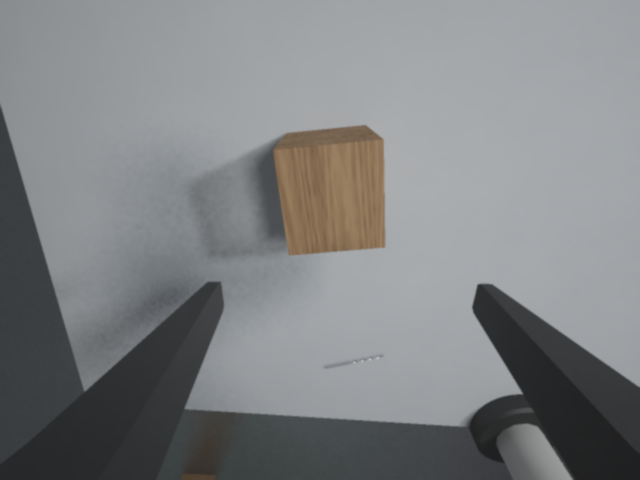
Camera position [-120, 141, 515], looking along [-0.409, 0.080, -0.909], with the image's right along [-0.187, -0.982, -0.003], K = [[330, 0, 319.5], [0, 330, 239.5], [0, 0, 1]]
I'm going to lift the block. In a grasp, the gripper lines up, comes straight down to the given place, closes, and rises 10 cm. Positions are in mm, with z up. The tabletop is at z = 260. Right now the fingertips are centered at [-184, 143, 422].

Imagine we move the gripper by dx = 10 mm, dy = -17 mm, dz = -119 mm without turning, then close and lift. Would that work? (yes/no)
no

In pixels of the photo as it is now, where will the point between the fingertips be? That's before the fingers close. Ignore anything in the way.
[357, 174]
